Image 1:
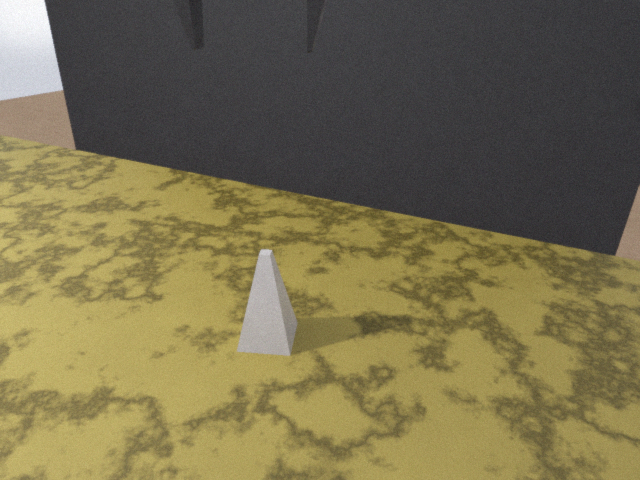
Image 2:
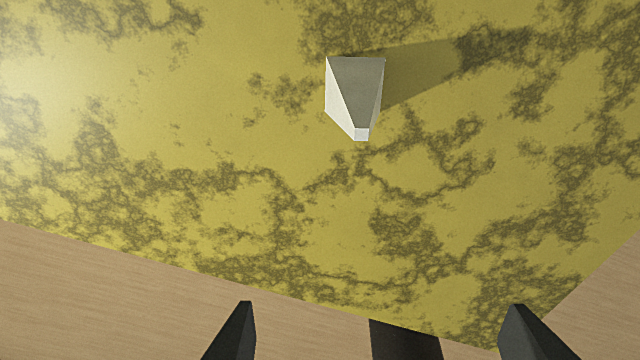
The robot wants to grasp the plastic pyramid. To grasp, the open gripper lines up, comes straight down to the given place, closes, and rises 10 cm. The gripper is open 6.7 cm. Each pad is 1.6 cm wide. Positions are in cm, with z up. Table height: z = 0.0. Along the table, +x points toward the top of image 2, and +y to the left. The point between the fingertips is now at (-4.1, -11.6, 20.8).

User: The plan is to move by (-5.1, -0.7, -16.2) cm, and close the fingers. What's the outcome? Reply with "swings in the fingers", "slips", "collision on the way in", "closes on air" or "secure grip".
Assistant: closes on air

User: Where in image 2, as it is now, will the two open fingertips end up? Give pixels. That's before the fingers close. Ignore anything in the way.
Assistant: (306, 165) and (407, 166)
